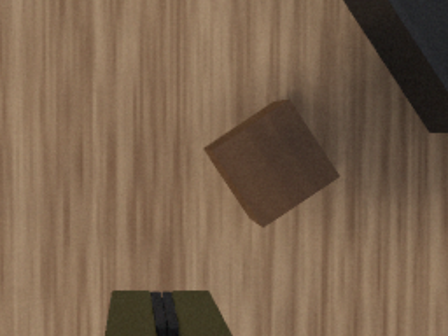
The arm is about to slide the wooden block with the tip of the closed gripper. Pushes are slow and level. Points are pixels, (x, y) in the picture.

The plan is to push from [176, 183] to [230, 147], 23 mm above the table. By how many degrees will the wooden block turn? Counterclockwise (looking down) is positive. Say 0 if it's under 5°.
-31
